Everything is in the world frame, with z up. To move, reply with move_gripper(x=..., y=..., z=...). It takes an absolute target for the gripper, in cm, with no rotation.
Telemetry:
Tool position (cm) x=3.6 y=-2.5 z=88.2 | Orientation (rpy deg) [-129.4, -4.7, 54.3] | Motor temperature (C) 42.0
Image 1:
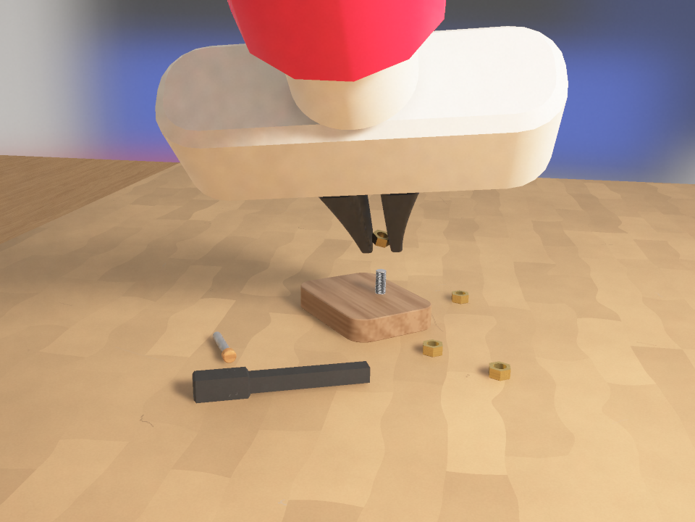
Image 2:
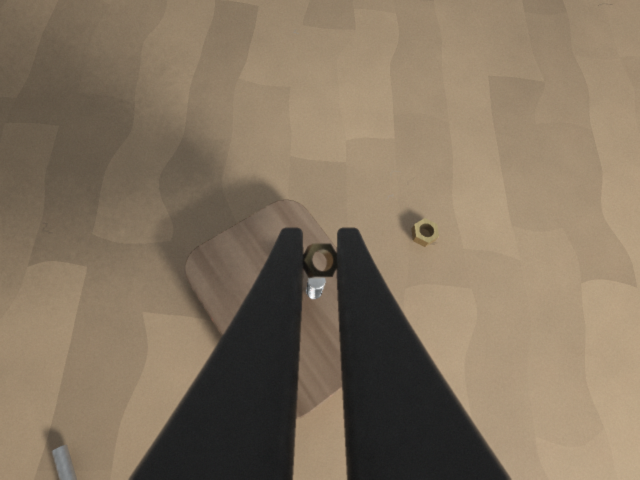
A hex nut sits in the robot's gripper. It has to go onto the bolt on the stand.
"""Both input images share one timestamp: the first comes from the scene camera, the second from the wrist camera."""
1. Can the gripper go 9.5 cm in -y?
move_gripper(x=3.6, y=-12.0, z=88.2)
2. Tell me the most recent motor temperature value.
42.0 C
